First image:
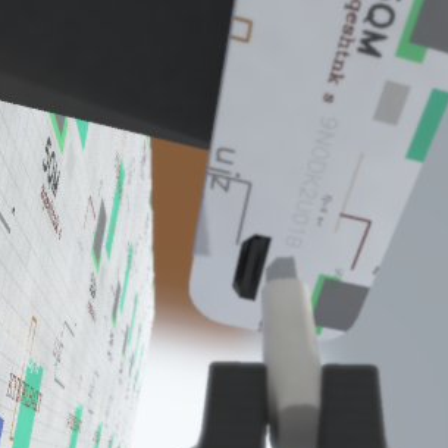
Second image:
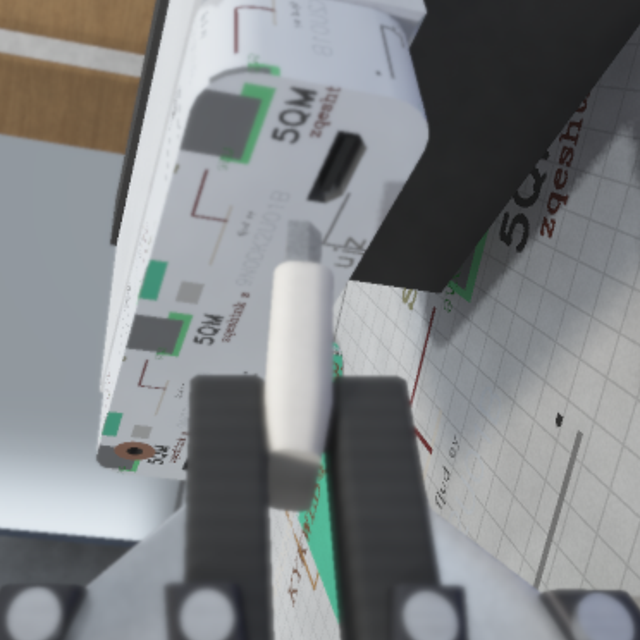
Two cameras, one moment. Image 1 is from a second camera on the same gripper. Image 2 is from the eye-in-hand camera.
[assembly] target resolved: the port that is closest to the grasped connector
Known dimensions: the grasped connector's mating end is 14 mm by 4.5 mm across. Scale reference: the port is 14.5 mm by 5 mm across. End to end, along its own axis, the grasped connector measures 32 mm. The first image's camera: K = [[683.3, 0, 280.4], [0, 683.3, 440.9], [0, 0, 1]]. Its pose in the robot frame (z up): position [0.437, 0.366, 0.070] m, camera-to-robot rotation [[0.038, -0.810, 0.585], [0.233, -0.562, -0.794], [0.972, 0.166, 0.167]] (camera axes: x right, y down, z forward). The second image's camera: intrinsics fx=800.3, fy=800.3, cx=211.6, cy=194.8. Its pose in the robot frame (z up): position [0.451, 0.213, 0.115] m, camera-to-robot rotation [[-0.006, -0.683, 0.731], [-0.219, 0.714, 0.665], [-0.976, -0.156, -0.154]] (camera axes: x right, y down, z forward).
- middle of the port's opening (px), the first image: (250, 267)
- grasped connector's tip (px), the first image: (279, 291)
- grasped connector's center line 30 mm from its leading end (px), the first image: (296, 428)
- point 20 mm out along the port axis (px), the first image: (244, 341)
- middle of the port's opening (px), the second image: (337, 169)
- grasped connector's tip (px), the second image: (301, 254)
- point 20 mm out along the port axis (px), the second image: (353, 283)
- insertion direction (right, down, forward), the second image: [0.01, -0.73, 0.68]
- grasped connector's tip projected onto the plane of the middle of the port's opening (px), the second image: (296, 189)
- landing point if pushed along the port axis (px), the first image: (280, 248)
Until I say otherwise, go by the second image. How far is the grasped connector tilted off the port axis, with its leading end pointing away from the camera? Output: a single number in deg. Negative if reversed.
2
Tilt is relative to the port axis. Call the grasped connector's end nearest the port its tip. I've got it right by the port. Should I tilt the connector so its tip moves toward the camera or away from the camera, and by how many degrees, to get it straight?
Tip toward the camera, 2°
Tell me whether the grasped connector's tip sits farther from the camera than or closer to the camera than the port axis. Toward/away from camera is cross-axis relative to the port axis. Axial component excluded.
farther
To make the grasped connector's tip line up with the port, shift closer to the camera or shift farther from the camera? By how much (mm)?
closer, 3.2 mm
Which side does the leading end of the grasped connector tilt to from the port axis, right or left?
right
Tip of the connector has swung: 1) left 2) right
2
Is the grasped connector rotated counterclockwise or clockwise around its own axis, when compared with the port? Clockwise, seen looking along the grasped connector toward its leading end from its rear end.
counterclockwise
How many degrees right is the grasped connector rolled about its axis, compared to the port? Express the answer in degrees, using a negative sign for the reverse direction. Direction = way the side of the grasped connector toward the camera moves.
-13
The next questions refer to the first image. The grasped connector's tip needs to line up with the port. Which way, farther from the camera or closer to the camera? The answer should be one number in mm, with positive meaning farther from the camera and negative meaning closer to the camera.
4.5
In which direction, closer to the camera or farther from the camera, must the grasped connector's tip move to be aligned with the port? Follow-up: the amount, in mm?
farther, 4.5 mm
